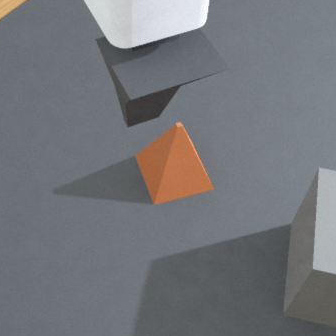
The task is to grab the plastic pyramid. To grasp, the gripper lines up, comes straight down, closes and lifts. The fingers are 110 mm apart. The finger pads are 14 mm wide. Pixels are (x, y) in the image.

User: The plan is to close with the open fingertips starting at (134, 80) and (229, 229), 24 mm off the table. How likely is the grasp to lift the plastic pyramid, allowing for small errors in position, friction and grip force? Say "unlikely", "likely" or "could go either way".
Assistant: likely
